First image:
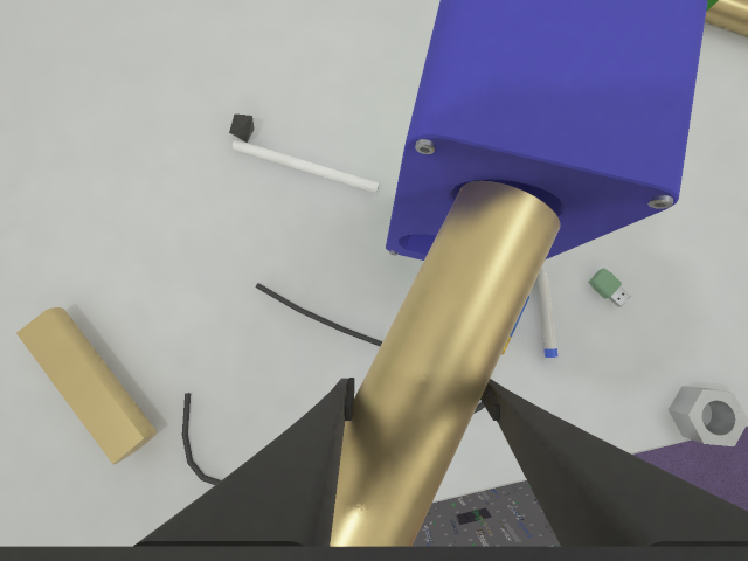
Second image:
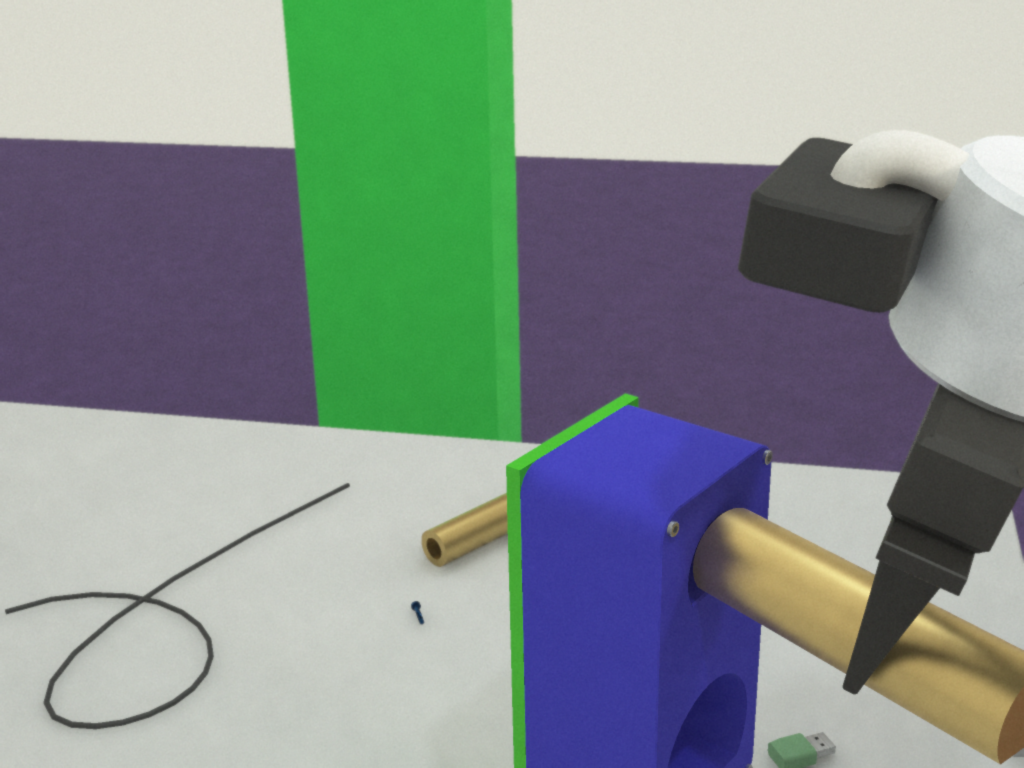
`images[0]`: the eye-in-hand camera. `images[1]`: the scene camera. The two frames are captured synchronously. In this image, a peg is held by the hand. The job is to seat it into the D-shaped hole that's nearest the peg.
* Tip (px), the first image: (507, 210)
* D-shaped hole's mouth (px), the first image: (503, 204)
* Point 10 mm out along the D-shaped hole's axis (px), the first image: (497, 233)
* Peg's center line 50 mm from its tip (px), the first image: (437, 355)
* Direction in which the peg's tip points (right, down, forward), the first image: [0.46, -0.88, 0.12]
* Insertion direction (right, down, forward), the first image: [0.23, -0.96, 0.13]
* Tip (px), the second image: (726, 551)
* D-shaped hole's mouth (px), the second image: (715, 561)
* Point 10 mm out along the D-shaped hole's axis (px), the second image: (741, 570)
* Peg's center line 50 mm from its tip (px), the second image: (840, 613)
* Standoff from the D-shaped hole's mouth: 4.0 mm
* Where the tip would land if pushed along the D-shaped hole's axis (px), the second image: (716, 547)
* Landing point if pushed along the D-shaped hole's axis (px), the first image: (509, 198)

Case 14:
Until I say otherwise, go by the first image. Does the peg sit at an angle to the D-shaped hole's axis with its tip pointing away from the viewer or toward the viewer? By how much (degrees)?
Away, 4°

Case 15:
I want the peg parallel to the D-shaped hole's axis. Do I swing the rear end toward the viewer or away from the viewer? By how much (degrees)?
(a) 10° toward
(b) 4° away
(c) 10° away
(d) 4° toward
b

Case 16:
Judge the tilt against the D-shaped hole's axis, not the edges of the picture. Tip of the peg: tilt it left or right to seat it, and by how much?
Left by 13°

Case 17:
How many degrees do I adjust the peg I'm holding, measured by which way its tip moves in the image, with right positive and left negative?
-13°

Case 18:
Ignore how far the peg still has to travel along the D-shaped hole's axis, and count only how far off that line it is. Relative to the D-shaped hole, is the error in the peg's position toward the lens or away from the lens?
Toward the lens

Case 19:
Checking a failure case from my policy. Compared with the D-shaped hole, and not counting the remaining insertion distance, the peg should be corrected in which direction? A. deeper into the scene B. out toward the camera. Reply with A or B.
A

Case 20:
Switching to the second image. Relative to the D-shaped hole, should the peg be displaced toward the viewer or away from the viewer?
Away from the viewer

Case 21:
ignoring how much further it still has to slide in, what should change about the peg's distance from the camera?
make it farther
